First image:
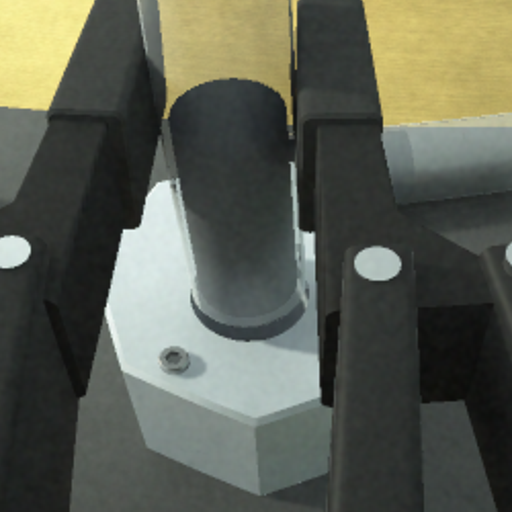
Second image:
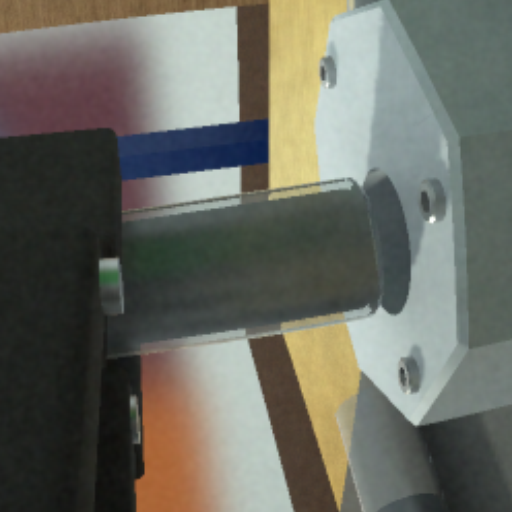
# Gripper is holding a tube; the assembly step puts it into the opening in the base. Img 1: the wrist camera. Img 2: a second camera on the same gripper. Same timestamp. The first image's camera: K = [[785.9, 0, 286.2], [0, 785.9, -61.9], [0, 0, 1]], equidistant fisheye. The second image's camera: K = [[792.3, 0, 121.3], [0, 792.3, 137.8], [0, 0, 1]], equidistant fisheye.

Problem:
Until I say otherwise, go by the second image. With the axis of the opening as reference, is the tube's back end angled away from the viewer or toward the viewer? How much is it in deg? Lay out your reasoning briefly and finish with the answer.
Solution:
If it were straight, the tube would be seen about 73° from end-on
It's seen about 76° from end-on
Its back end leans 76 - 73 = 3° away from the viewer, so its tip points toward the viewer
=> Away, 3 degrees
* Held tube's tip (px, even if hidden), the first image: (248, 284)
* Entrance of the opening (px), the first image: (249, 292)
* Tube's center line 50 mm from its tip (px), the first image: (223, 75)
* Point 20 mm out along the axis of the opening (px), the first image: (245, 227)
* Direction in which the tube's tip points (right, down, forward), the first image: [0.05, 0.90, 0.44]
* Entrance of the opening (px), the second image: (383, 241)
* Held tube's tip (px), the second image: (364, 246)
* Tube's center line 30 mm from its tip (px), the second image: (171, 277)
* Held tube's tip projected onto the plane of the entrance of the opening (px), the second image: (384, 243)
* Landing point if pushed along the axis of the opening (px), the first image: (249, 294)
